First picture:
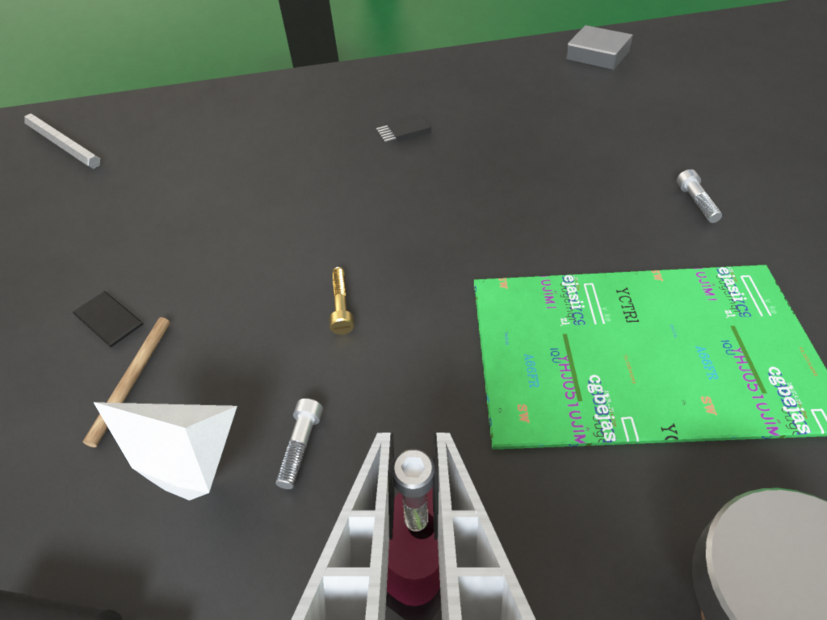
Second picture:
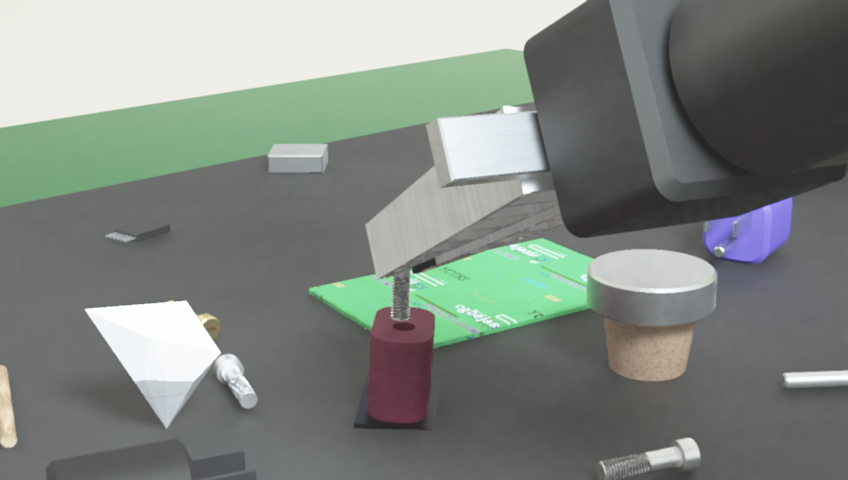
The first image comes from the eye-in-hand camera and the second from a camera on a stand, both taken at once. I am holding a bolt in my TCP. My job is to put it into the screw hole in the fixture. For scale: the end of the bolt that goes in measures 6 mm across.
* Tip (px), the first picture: (416, 520)
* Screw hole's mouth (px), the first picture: (421, 524)
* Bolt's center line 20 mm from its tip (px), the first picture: (414, 487)
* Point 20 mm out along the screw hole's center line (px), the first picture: (422, 495)
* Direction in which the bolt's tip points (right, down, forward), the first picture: [0.03, 0.65, 0.76]
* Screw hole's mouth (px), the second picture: (404, 326)
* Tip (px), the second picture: (400, 318)
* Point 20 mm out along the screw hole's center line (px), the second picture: (407, 267)
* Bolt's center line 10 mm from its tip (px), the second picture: (401, 288)
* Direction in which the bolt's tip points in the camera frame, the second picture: [-0.02, 0.95, 0.30]
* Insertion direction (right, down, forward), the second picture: [-0.06, 0.95, 0.31]
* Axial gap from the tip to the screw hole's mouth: 3.0 mm
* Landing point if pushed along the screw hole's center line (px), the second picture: (399, 327)
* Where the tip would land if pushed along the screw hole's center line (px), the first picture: (416, 524)
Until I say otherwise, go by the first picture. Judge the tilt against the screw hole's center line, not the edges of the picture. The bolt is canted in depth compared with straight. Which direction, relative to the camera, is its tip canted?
Toward the camera
